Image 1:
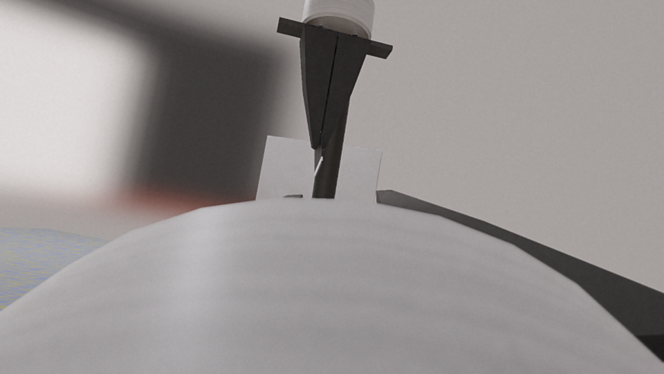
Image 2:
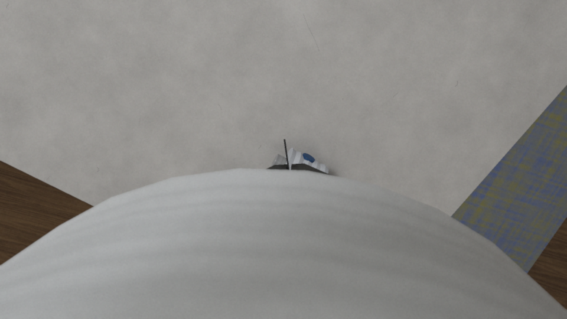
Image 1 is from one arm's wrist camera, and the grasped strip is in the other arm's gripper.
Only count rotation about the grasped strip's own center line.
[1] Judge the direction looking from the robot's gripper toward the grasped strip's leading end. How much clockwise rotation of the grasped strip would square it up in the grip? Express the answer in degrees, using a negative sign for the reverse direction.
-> +5.5

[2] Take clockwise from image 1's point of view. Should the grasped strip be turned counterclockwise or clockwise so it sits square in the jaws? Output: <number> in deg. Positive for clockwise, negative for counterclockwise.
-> -5.5

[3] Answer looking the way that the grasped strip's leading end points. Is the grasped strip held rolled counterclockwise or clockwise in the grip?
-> Counterclockwise

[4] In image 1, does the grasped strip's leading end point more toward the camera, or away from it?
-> Toward
